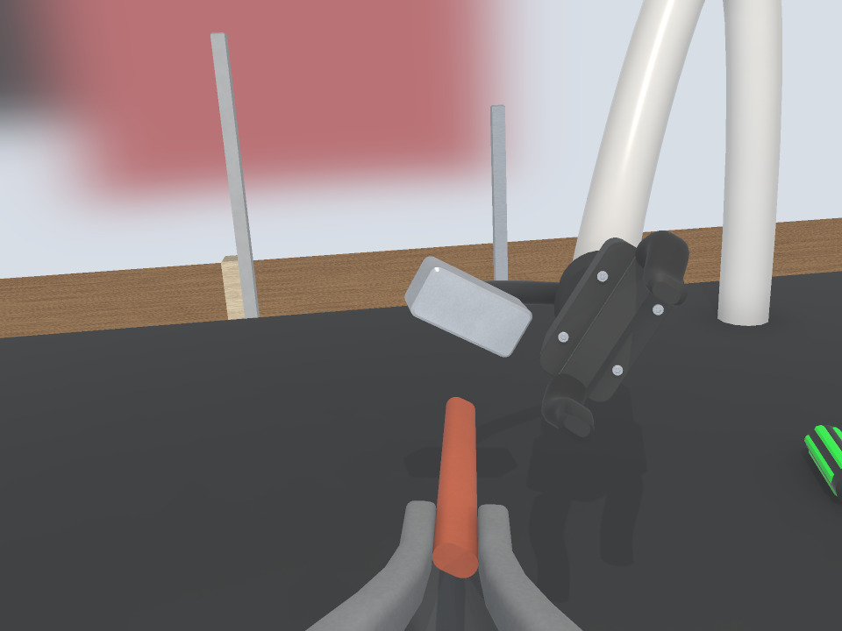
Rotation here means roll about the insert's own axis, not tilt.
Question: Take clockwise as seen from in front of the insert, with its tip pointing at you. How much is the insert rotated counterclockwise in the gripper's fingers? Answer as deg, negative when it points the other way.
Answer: 23
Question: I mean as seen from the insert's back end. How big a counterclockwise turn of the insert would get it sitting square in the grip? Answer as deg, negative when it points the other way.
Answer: 23
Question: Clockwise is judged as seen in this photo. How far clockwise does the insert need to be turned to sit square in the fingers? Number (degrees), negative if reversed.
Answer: -23
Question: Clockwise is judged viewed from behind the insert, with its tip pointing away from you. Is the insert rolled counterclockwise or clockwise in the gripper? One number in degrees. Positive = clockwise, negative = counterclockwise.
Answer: 23
